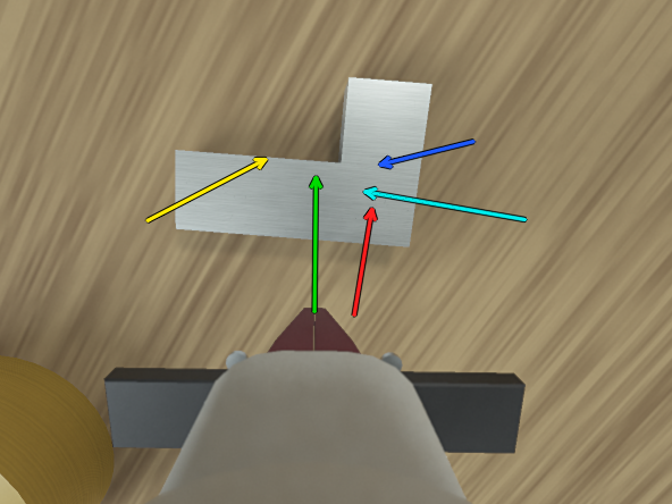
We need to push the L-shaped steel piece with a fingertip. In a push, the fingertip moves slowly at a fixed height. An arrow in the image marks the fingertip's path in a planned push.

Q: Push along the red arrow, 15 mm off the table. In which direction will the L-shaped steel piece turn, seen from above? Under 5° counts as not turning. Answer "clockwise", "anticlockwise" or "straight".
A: anticlockwise
